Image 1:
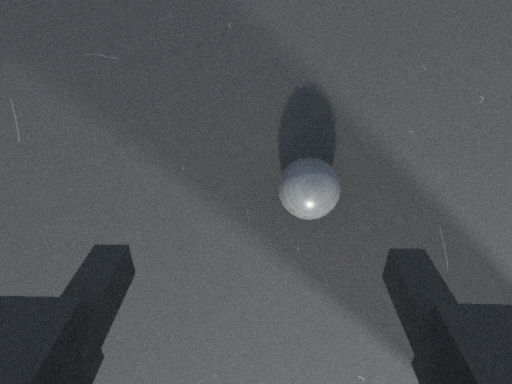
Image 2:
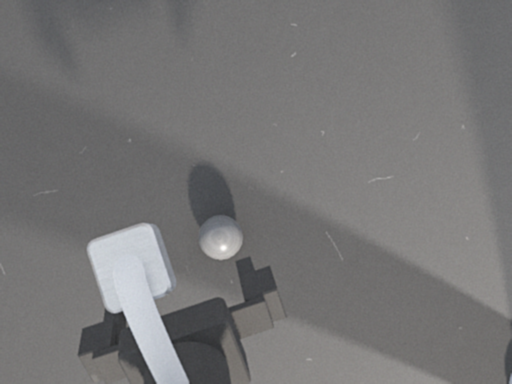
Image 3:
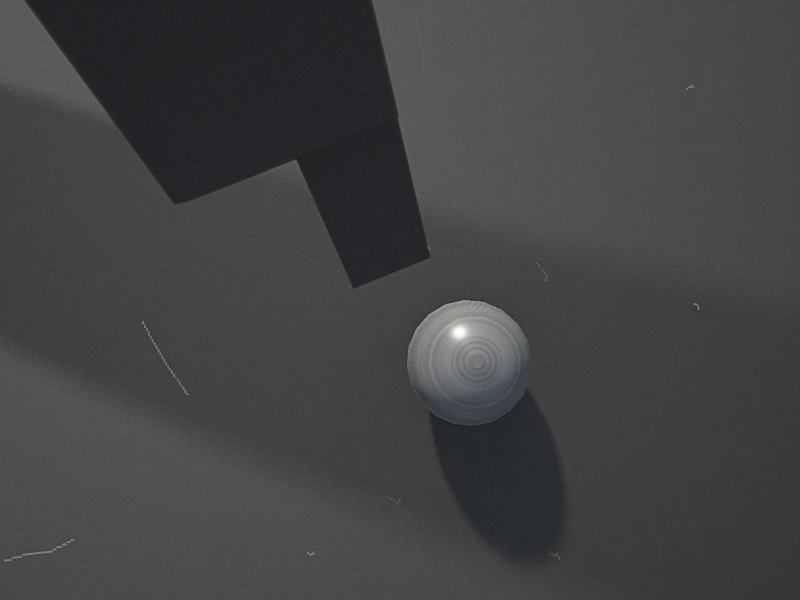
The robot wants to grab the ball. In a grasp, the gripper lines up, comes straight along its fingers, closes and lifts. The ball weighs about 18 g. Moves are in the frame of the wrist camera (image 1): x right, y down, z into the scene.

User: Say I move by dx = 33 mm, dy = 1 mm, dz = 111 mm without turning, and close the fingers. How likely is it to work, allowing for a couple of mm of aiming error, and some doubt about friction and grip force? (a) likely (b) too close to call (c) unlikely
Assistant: c

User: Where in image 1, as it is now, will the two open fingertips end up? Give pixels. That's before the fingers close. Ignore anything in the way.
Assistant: (243, 227) and (369, 228)
